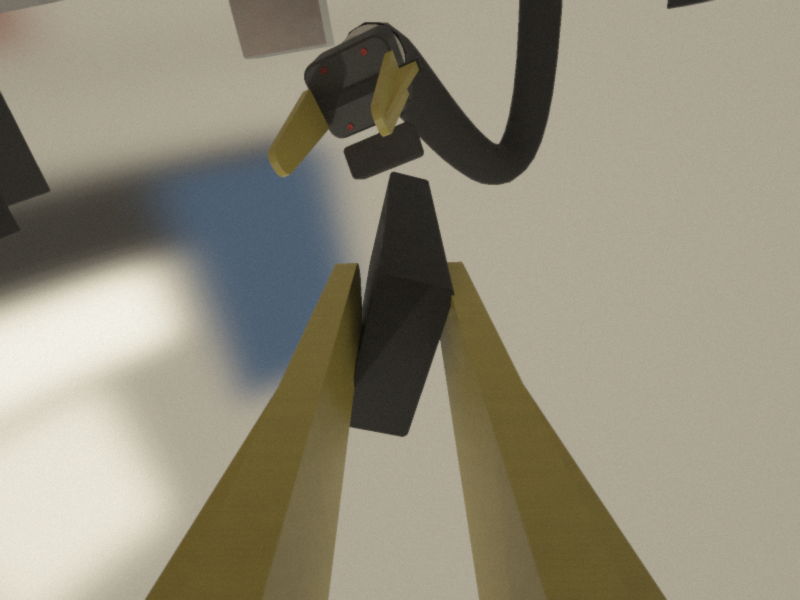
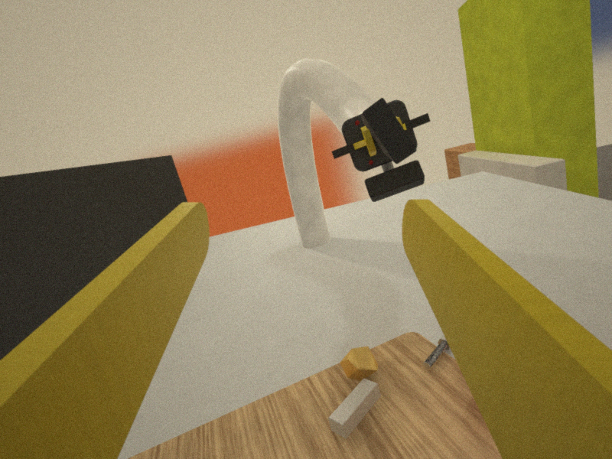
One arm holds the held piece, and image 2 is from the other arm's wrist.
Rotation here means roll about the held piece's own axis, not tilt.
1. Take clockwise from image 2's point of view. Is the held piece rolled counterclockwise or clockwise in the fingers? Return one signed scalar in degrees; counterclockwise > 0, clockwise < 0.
14
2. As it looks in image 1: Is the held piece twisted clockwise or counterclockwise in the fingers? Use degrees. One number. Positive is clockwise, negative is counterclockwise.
14
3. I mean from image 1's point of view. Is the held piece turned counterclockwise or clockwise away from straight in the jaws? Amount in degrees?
Clockwise, 14°
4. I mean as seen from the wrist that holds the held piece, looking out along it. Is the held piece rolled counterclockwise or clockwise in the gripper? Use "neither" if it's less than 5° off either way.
Clockwise
